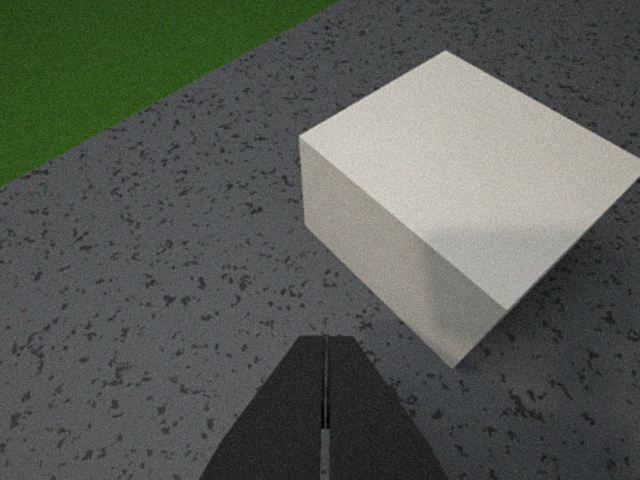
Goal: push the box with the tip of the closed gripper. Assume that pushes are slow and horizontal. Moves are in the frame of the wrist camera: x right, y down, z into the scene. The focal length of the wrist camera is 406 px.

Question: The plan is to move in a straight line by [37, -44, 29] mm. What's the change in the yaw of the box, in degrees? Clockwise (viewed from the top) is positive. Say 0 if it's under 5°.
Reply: 0

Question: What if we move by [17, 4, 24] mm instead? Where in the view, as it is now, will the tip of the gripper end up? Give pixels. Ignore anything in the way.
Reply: [377, 337]

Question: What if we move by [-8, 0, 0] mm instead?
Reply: [296, 343]

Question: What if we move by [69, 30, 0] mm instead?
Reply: [589, 456]

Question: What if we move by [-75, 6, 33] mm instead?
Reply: [108, 337]
